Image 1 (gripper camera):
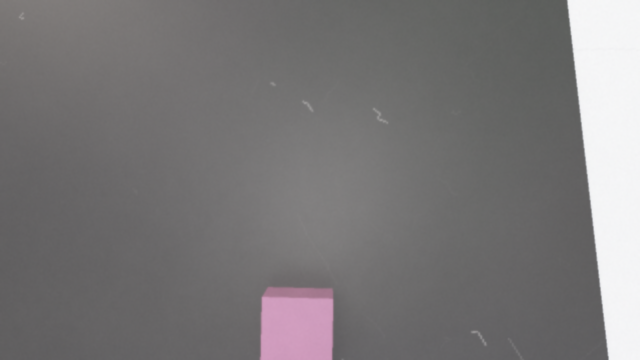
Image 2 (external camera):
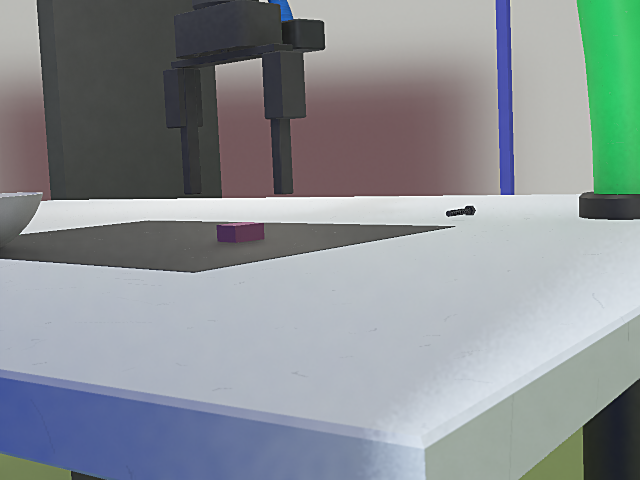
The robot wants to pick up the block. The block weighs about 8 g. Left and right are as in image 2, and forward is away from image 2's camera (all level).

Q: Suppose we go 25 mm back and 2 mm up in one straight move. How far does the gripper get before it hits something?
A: All the way
